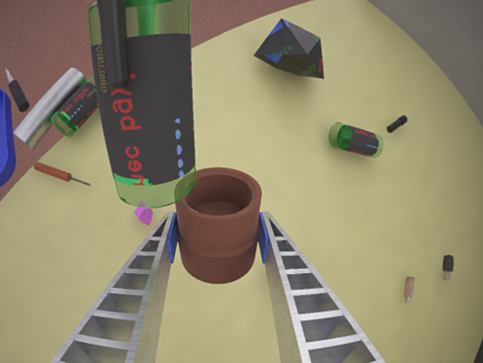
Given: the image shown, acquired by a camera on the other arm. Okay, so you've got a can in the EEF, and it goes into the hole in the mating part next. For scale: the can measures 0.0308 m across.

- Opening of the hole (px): (217, 189)
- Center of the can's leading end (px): (157, 187)
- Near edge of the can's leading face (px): (154, 208)
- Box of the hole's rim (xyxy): [183, 171, 252, 212]
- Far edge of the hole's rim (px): (213, 171)
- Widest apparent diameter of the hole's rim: 69 px
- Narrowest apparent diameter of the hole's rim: 41 px
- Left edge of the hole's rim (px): (183, 192)
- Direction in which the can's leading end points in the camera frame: [0.00, 0.80, 0.60]
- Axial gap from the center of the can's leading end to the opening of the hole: 12.6 mm
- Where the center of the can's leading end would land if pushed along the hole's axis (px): (161, 212)

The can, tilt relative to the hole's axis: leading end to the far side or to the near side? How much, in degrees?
Near side, 3°

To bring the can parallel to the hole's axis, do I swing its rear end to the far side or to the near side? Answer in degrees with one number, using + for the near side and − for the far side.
3

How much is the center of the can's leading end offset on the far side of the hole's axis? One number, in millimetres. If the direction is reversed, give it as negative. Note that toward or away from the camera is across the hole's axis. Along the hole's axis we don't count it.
-12.8
